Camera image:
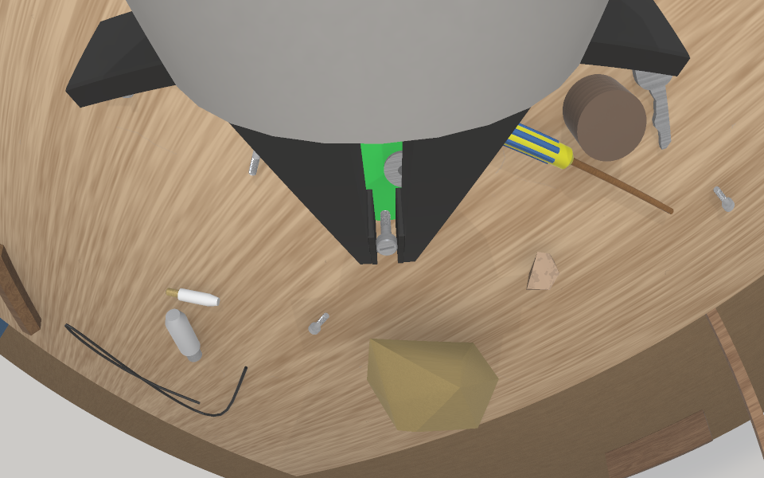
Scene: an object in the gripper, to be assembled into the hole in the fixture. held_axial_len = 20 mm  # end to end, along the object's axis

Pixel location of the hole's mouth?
x=404, y=170
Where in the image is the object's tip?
x=385, y=213
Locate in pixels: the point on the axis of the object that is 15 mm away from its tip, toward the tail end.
x=386, y=238
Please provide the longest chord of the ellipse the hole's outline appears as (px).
12
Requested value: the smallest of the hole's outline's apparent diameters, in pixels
10
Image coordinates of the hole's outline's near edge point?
x=404, y=165
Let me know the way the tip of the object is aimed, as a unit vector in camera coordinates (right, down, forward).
[-0.02, -0.64, 0.76]
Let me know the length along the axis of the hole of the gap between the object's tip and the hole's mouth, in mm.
17.9
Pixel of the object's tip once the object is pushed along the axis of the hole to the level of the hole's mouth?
x=387, y=188
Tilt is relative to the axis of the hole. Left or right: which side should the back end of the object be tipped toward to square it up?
Left
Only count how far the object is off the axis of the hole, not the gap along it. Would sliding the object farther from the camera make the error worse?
Yes
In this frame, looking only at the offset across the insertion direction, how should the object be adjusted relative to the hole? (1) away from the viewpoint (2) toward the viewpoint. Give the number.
2
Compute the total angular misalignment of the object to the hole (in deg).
5.5
